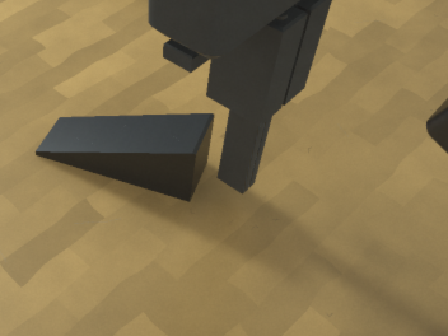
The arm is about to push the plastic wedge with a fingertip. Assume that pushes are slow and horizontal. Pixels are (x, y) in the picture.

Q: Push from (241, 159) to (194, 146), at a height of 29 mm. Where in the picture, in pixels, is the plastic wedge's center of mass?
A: (142, 149)

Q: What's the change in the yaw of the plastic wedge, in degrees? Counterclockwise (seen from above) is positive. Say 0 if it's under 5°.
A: 0
